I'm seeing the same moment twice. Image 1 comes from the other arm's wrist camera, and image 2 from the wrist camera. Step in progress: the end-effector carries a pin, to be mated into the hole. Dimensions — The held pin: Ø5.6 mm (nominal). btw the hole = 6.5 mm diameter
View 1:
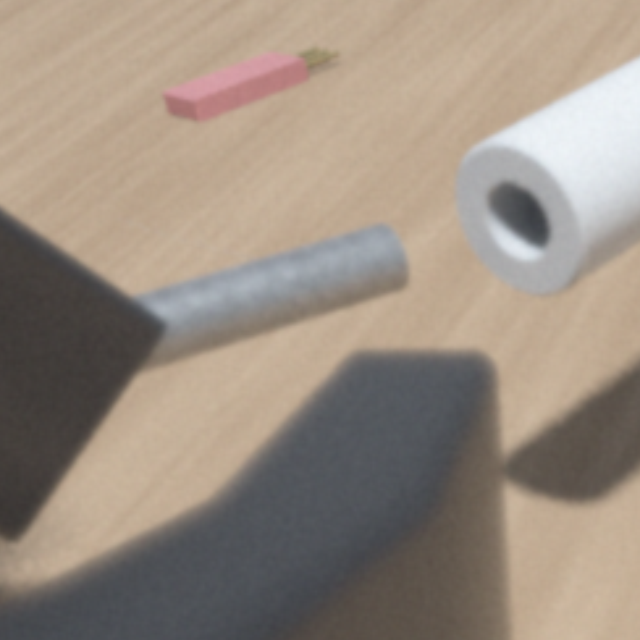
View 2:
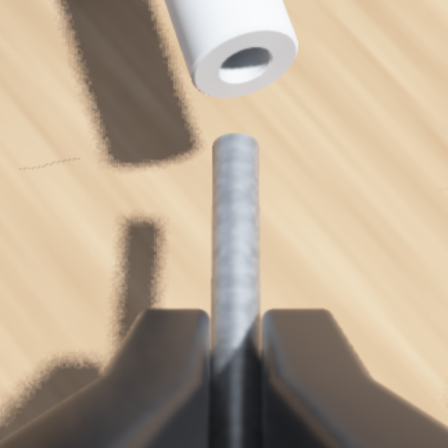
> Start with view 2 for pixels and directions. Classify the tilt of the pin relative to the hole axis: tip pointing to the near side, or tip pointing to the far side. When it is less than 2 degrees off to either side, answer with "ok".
Far side

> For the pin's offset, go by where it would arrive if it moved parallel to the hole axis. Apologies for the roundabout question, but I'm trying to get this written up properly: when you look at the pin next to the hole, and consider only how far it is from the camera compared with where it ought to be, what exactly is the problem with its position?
It's too close to the camera

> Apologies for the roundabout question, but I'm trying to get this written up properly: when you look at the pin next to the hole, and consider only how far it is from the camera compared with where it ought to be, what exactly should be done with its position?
Move it farther from the camera

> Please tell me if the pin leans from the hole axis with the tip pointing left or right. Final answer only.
Right

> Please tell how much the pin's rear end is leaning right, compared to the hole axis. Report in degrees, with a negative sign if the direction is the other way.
-16
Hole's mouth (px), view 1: (517, 220)
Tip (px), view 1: (390, 257)
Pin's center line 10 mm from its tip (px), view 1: (277, 291)
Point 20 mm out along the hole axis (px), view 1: (351, 319)
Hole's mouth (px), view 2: (245, 65)
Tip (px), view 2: (235, 146)
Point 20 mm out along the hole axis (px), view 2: (296, 208)
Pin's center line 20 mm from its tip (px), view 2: (235, 300)
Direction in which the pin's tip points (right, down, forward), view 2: [0.00, -0.94, 0.33]
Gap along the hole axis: 10 mm
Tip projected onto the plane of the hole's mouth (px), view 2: (210, 72)
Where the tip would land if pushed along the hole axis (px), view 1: (474, 209)

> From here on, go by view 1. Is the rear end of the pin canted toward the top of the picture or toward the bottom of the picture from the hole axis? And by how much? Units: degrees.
12 degrees up

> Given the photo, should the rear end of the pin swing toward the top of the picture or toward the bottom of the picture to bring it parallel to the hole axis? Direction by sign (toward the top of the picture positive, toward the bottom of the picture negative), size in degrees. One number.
-12

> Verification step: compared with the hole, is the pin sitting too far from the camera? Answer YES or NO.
YES
